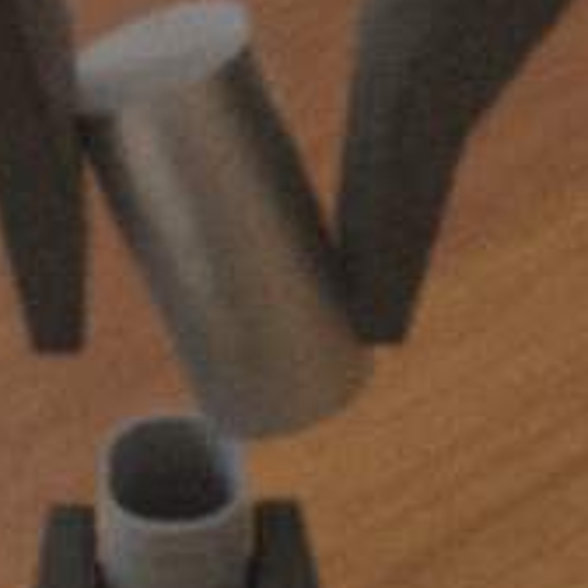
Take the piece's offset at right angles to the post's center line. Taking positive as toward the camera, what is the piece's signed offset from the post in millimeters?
-0.8 mm

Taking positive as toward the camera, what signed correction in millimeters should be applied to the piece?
+0.8 mm

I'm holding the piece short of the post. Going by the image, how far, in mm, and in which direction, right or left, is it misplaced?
10.7 mm, right

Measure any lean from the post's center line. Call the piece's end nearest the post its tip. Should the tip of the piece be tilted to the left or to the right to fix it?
The tip should be tilted to the left.
